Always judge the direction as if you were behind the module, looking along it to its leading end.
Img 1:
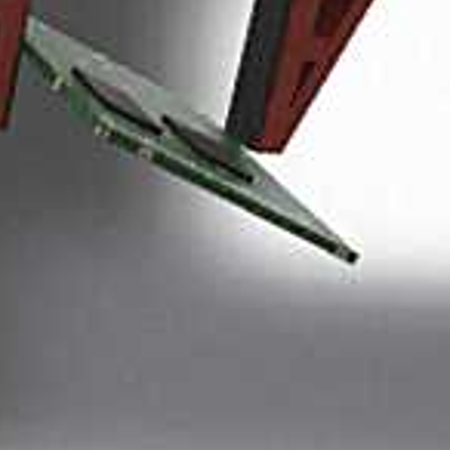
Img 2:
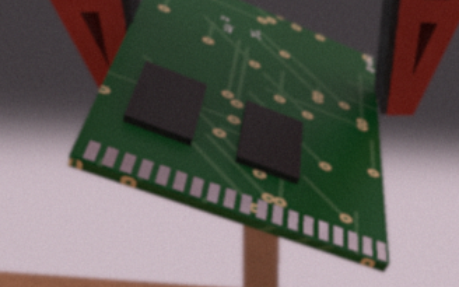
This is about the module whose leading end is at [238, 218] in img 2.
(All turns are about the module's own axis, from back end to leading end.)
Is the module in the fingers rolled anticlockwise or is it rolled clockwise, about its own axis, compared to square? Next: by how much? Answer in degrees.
Anticlockwise, 19 degrees

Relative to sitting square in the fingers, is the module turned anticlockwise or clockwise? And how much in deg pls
Anticlockwise, 19 degrees

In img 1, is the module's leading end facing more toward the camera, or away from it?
Toward
